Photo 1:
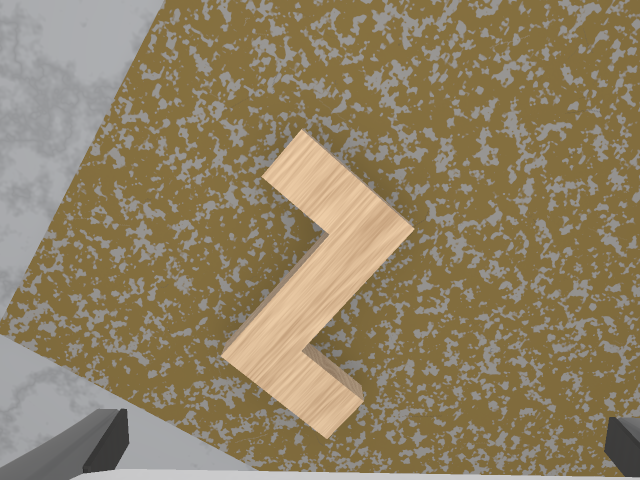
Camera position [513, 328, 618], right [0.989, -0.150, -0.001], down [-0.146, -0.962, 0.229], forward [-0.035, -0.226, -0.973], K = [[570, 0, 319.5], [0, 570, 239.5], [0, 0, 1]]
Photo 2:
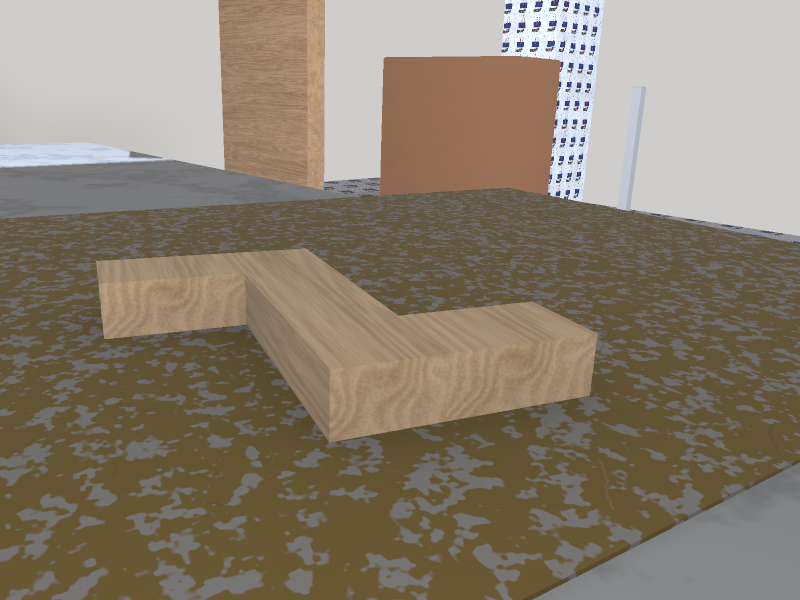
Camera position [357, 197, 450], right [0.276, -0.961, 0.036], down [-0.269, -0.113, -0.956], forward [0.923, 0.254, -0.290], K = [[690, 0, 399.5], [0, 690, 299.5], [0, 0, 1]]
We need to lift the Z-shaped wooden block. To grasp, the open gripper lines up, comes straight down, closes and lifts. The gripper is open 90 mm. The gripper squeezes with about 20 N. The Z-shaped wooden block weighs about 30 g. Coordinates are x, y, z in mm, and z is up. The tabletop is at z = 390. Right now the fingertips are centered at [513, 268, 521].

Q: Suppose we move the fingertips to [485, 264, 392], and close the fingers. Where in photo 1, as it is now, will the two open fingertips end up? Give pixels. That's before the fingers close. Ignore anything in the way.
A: [168, 273] and [385, 276]

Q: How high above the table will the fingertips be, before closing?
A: 2 mm

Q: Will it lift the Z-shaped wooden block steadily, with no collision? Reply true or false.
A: true

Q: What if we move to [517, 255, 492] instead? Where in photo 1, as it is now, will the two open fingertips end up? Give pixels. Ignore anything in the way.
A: [196, 406] and [566, 412]

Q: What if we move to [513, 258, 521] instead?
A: [140, 472] and [607, 479]

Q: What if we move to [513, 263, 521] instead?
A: [134, 449] and [606, 457]
